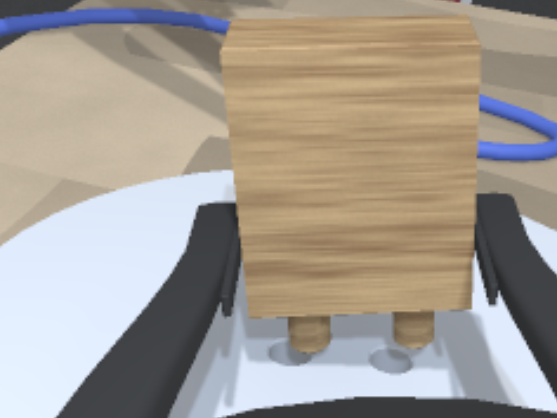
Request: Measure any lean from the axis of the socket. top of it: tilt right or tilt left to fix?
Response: right

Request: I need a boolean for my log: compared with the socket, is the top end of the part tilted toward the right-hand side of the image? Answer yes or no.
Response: no

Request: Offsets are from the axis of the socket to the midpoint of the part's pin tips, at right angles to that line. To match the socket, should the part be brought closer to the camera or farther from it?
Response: Farther

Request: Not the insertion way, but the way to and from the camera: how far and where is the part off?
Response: 1.3 mm too close to the camera

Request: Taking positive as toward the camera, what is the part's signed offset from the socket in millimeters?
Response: +1.3 mm

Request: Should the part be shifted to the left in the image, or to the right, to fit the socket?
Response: It should be shifted to the left.
